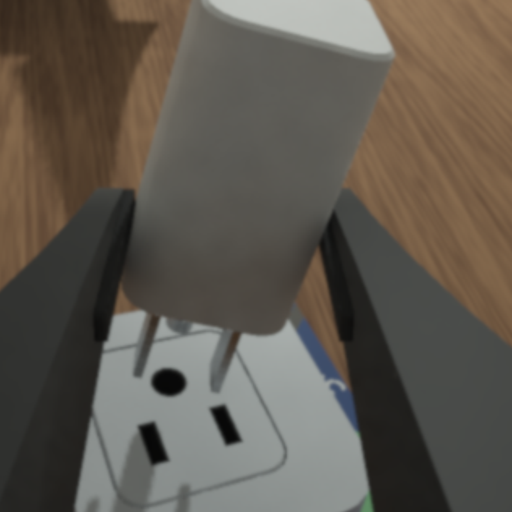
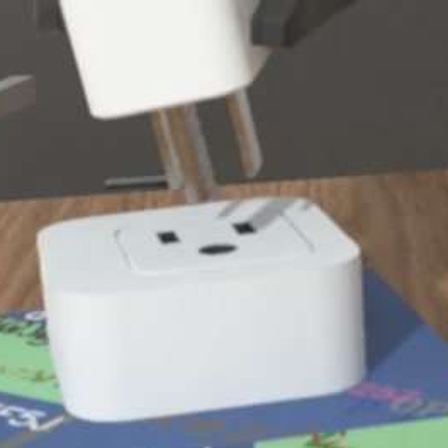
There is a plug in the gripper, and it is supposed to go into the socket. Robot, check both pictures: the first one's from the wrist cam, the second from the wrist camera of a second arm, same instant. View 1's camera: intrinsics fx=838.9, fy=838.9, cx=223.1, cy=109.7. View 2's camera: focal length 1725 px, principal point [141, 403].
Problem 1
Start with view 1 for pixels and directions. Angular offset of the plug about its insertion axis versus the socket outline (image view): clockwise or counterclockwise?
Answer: clockwise
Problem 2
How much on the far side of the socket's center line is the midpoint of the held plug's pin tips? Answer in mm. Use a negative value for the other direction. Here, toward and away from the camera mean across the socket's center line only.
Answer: 4.0
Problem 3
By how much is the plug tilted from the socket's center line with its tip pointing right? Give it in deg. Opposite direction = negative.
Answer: -8.5
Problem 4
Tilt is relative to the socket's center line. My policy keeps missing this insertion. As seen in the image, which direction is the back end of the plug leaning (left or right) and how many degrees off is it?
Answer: Right, 8.5 degrees
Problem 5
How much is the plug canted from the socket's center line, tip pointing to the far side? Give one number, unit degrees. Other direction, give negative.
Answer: -5.1
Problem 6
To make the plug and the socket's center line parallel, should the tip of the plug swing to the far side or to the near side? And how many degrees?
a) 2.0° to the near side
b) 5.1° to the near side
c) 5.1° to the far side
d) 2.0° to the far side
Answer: c
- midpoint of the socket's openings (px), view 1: [179, 408]
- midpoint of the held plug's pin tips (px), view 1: [177, 350]
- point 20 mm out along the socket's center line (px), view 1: [192, 324]
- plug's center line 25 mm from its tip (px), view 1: [217, 230]
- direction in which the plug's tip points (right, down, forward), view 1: [-0.27, 0.86, 0.43]
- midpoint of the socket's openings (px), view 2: [211, 240]
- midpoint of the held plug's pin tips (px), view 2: [211, 188]
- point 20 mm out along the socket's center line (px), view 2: [201, 118]
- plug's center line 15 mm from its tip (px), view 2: [187, 97]
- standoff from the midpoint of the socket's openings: 9.6 mm
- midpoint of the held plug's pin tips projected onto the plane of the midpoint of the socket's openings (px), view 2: [215, 247]
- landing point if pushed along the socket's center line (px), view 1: [171, 388]
